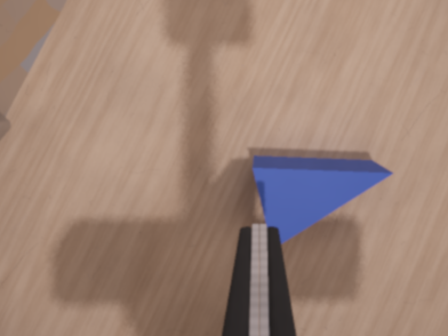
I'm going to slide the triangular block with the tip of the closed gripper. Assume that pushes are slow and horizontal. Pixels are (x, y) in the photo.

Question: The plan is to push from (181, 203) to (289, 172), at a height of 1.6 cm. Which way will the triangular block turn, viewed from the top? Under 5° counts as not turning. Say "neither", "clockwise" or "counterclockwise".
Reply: clockwise
